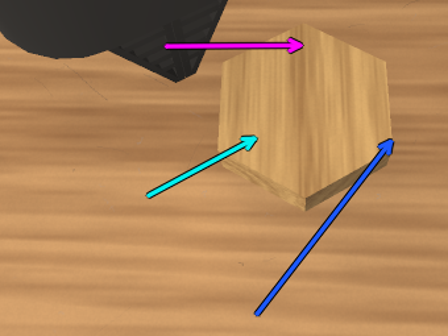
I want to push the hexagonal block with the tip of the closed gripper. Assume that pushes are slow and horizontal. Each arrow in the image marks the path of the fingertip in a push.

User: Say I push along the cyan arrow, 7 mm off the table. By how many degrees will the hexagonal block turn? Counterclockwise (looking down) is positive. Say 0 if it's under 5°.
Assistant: 0
